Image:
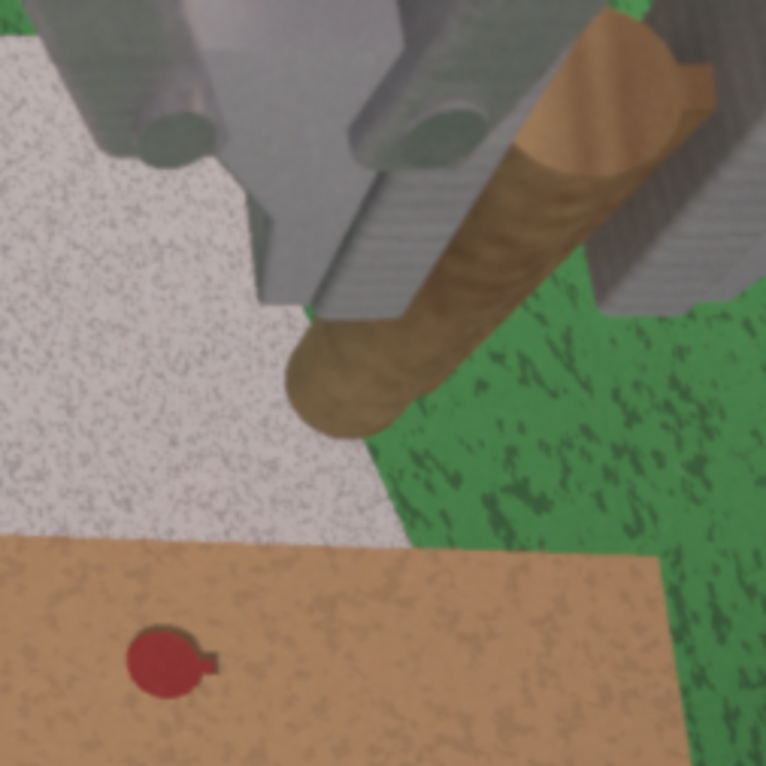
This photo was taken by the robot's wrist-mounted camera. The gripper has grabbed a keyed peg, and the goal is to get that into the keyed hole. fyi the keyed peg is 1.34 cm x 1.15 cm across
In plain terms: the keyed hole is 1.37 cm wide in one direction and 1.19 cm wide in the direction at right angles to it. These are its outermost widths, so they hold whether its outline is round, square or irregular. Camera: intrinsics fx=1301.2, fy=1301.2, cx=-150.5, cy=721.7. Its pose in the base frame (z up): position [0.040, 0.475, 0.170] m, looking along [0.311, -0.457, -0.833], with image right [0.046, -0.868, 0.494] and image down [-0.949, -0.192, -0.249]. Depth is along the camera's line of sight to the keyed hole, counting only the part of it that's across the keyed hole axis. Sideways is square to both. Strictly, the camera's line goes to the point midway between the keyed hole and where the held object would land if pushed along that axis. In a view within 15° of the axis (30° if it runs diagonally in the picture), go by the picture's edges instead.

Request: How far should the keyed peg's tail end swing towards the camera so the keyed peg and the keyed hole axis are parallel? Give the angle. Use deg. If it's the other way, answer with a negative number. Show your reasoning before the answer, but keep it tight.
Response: If it were straight, the keyed peg would be seen about 37° from end-on
It's seen about 30° from end-on
Its tail end leans 37 - 30 = 7° nearer to the camera, so its tip points further from the camera
So: -7
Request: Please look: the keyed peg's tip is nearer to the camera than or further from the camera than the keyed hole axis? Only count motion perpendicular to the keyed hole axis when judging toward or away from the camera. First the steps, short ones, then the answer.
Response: Tip at x=346, y=381, keyed hole at x=165, y=661
Gap along the axis ≈ 78.2 mm
Pushed straight in, it lands at x=166, y=673
Its miss has a component of 9.9 px nearer to the camera
Scale that way ≈ 6.15 px/mm
Offset = 9.9 / 6.15 = 1.6 mm
So: Nearer
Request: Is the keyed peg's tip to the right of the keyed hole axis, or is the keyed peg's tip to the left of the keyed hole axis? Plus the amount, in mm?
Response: Right, 0.9 mm
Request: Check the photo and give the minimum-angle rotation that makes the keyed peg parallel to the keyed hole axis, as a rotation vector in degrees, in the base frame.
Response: [1, 8, -5]
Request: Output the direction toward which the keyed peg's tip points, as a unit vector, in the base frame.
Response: [0.16, -0.51, -0.85]
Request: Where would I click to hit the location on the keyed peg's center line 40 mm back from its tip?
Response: x=566, y=113
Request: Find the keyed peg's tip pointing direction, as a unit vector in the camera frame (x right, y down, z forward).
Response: [0.03, 0.16, 0.99]
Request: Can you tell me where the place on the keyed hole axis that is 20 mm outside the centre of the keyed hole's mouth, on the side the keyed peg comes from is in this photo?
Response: x=197, y=609
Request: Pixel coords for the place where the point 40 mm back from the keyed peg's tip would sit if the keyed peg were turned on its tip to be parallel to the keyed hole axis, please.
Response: x=564, y=29
